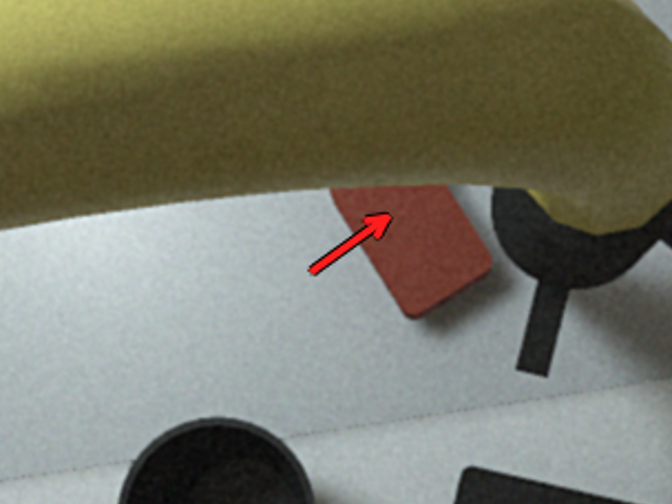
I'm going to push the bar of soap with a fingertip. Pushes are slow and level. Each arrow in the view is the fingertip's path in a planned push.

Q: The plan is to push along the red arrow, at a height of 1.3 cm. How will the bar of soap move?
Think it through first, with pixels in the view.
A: The push goes from (313, 270) to (386, 217).
In the view, it goes mostly right.
The center of mass is at (411, 229).
The push's line passes above the center of mass.
Pushing right, above the center of mass, turns it clockwise.
Answer: It slides, and turns clockwise by about 25° (seen from above).
